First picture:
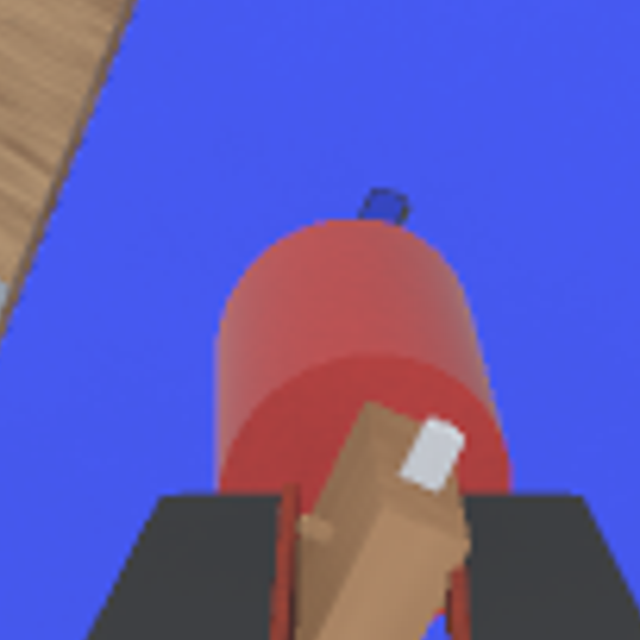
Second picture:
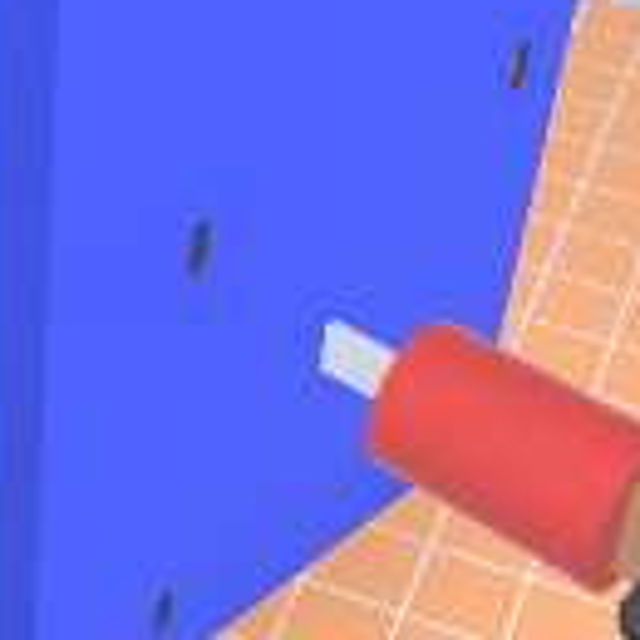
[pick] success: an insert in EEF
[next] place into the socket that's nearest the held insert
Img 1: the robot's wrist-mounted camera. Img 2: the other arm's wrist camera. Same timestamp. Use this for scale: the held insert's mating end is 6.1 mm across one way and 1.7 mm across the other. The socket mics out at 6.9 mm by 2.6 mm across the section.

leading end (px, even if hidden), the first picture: (337, 293)
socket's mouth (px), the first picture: (373, 237)
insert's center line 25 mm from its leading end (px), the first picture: (355, 424)
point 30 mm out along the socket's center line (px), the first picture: (375, 384)
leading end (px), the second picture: (328, 344)
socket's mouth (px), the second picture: (198, 250)
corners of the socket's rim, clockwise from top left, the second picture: (193, 230), (208, 221), (204, 269), (188, 278)
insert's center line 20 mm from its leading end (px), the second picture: (485, 433)
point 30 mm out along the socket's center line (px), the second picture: (404, 382)
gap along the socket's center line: 22 mm
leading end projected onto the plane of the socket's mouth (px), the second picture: (178, 247)
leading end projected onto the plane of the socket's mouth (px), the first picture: (340, 193)
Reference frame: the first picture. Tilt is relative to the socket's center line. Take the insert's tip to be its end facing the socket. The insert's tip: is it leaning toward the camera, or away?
away
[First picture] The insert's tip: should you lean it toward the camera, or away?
toward
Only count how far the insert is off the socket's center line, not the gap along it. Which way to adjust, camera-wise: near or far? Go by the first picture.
Far.
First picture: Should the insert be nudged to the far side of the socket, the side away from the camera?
Yes
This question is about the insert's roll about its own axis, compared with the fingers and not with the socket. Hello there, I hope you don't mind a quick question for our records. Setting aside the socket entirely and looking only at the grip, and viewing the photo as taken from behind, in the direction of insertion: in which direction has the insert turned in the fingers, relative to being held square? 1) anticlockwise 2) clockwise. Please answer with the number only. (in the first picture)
2
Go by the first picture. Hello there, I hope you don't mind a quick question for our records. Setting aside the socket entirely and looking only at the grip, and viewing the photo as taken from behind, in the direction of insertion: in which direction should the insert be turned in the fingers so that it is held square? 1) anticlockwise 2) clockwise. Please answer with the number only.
1
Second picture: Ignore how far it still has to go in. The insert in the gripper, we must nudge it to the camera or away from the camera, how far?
Away from the camera, 4 mm.
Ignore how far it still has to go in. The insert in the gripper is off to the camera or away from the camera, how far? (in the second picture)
To the camera, 4 mm.
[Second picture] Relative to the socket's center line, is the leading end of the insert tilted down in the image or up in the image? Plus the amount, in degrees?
3 deg down
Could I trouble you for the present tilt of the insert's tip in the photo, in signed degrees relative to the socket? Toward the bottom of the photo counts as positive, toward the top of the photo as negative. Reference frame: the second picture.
+3°
